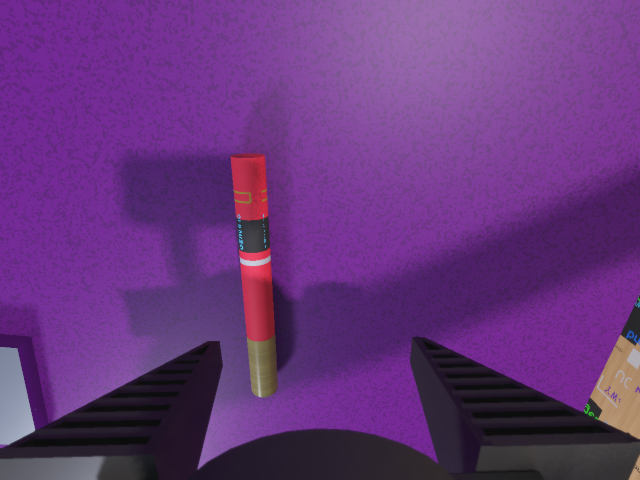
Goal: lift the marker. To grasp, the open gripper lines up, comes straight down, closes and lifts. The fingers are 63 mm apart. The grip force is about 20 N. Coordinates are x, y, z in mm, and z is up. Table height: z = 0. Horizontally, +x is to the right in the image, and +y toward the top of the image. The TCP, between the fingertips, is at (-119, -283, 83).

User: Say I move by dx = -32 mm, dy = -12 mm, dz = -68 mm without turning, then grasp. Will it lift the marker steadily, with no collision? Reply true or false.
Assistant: false

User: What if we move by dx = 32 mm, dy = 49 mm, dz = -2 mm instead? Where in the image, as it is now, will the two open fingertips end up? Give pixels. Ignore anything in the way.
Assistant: (316, 209) and (533, 206)

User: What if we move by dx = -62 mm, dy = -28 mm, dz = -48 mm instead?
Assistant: (121, 336) and (252, 334)

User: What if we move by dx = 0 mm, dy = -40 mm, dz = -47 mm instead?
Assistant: (252, 357) and (379, 354)

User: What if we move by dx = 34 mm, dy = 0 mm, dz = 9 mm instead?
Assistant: (323, 372) and (526, 367)
